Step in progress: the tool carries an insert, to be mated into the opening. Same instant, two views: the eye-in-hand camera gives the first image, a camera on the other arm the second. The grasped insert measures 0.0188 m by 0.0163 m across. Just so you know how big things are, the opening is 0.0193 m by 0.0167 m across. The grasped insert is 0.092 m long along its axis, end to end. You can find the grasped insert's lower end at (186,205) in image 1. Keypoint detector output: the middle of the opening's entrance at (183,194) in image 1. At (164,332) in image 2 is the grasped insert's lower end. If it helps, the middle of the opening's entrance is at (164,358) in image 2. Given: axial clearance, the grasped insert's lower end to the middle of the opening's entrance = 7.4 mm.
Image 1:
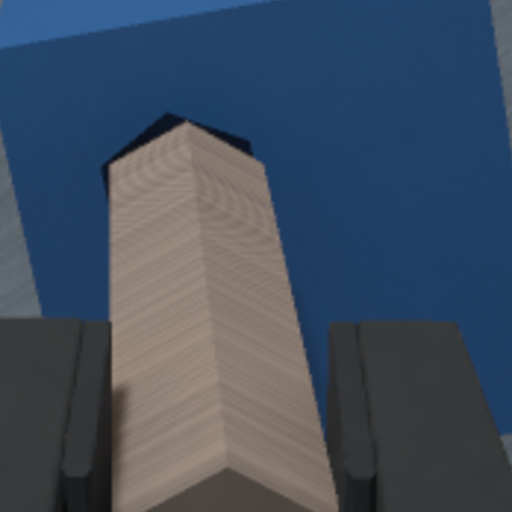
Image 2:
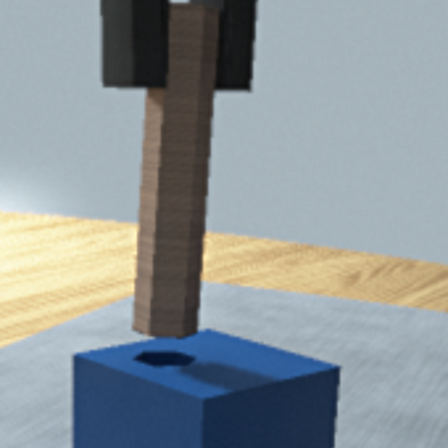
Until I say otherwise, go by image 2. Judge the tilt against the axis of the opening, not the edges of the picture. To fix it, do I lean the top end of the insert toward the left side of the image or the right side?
Left side
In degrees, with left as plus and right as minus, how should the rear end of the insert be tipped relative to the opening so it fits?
+2°
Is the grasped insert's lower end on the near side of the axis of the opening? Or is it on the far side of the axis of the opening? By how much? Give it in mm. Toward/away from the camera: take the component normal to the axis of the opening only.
Far side, 1.2 mm
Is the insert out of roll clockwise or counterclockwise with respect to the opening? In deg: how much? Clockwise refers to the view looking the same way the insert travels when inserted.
Clockwise, 11°
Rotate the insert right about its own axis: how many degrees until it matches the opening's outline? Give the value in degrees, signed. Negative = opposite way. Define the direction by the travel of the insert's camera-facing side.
11
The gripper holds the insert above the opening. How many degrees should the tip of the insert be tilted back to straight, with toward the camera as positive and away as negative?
-2°
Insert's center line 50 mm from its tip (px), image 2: (176,156)
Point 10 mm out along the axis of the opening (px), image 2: (165,324)
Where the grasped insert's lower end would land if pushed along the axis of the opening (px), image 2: (164,357)
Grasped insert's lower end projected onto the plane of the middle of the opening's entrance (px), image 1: (187,184)
